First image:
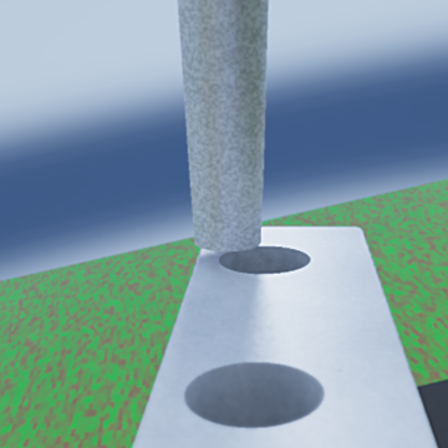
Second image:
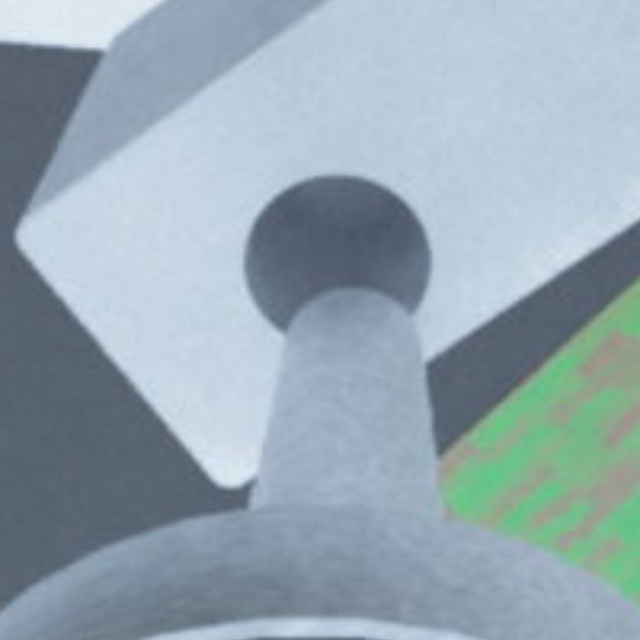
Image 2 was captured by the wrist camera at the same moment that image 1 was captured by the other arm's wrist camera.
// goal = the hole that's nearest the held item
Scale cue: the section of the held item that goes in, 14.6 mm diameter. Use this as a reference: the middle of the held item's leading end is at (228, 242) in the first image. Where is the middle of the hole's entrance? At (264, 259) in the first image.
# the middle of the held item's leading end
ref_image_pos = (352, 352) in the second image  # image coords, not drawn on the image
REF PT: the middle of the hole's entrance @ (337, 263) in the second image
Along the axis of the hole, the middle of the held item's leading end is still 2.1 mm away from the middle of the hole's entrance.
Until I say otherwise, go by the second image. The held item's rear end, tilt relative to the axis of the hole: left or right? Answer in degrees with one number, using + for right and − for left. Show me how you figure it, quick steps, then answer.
Tip at (352, 352)
30 mm back along its center line: (345, 520)
If it were straight, that would be at (352, 520)
The difference has a component of 6.3 px left
At about 14.24 px/mm, that's 6.3 / 14.24 = 0.4 mm
Its rear end leans asin(0.4 / 30) = 1° that way, so its tip points right
Answer: -1
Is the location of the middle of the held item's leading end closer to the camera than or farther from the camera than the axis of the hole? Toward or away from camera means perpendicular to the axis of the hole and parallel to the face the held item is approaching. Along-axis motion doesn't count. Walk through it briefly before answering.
The second image: tip at (352, 352), hole at (337, 263)
The first image: tip at (228, 242), hole at (264, 259)
Let g be the gap along the axis, d the offset away from the second image's camera, and s the offset to the right in the second image
s ≈ 1.4 mm
In the second image it looks 7.4 mm out along the axis: 0.35 g + 0.94 d - 0.01 s = 7.4
In the first image it looks 3.1 mm out along the axis: 0.95 g + 0.19 d - 0.24 s = 3.1
Solving: g = 2.2 mm, d = 7.1 mm
Answer: Farther
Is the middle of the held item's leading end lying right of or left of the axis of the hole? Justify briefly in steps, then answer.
Tip at (352, 352), hole at (337, 263)
Gap along the axis ≈ 2.1 mm
Pushed straight in, it lands at (353, 342)
Its miss has a component of 16.6 px right
Scale that way ≈ 11.71 px/mm
Offset = 16.6 / 11.71 = 1.4 mm
Answer: Right
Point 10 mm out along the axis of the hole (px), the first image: (264, 202)
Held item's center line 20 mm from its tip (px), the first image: (225, 126)
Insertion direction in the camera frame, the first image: [0.00, 0.92, 0.39]
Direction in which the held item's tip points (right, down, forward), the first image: [-0.01, 0.93, 0.38]
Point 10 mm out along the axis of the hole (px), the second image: (336, 307)
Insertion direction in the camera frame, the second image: [0.02, -0.30, 0.95]
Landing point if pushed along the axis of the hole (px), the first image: (228, 253)
